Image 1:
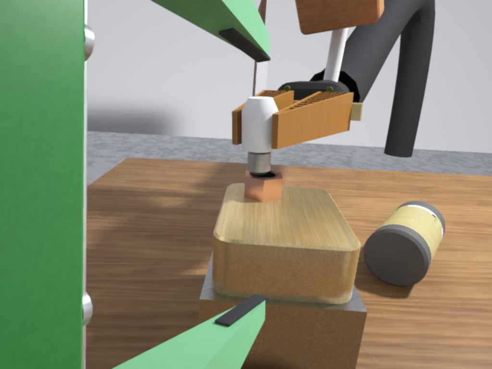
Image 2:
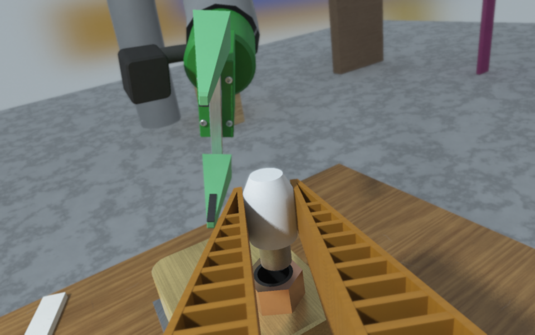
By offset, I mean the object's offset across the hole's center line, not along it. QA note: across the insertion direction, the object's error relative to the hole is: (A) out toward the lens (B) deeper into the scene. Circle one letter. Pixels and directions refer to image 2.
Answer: B
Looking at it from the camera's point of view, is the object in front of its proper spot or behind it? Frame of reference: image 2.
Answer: behind
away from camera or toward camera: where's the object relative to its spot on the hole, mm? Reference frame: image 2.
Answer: away from camera, 2.8 mm
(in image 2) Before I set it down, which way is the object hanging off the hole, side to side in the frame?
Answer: Right
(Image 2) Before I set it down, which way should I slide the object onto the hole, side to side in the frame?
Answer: Left
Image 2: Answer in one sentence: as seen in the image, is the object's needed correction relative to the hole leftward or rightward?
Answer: Its needed correction is leftward.
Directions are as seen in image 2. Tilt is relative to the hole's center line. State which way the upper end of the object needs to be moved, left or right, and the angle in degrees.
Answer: Left, 2 degrees
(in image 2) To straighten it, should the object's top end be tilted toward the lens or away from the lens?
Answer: Toward the lens, 3 degrees.
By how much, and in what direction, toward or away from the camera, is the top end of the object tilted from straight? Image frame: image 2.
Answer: 3° away from the camera
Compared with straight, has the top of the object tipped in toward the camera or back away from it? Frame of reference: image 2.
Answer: It has tipped 3 degrees back away from the camera.
